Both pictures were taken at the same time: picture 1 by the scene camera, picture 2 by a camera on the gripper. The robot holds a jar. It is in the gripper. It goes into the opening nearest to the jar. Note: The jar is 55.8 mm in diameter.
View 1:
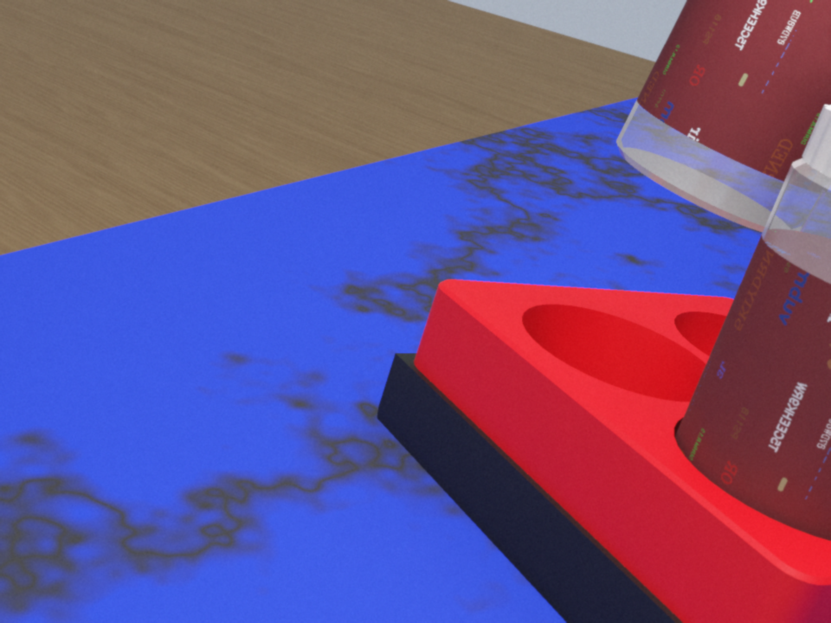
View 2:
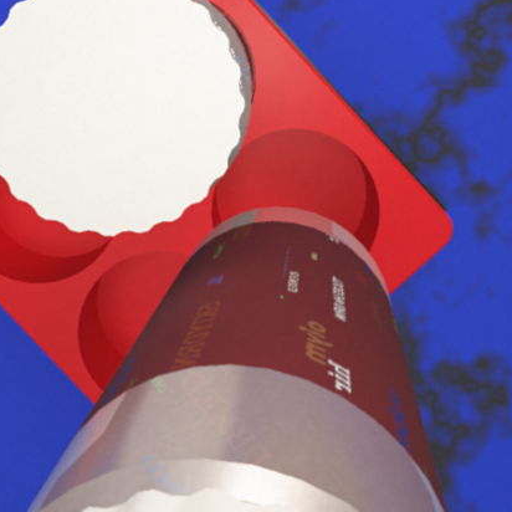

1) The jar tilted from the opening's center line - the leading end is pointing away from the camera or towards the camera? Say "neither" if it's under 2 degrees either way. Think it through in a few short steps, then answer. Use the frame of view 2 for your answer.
If it were straight, the jar would be seen about 26° from end-on
It's seen about 25° from end-on
Its back end leans 26 - 25 = 1° towards the camera, so its leading end points away from the camera
=> neither

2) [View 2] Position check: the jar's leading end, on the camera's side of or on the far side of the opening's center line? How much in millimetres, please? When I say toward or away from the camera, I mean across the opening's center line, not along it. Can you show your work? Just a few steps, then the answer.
View 2: leading end at x=281, y=310, opening at x=295, y=212
View 1: leading end at x=705, y=190, opening at x=620, y=349
Let g be the gap along the axis, d the offset away from view 2's camera, and s the offset to the right in view 2
s ≈ -8.7 mm
In view 2 it looks 23.4 mm out along the axis: 0.29 g + 0.95 d + 0.07 s = 23.4
In view 1 it looks 49.2 mm out along the axis: 0.95 g + 0.31 d - 0.09 s = 49.2
Solving: g = 47.4 mm, d = 10.8 mm
=> 10.8 mm to the far side

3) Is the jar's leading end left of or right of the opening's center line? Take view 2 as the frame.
left

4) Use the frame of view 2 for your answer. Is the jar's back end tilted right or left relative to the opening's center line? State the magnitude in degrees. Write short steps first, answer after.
Leading end at x=281, y=310
50 mm back along its center line: x=261, y=440
If it were straight, that would be at x=294, y=444
The difference has a component of 32.3 px left
At about 5.72 px/mm, that's 32.3 / 5.72 = 5.6 mm
Its back end leans asin(5.6 / 50) = 6° that way, so its leading end points right
=> 6 degrees left
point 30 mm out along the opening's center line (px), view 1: x=658, y=252
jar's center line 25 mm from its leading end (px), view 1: x=750, y=107
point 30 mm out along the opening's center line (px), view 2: x=302, y=242
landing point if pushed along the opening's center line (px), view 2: x=275, y=245
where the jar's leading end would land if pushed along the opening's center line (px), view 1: x=643, y=344

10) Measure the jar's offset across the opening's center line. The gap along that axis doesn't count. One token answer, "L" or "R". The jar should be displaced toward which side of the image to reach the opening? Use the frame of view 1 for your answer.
L
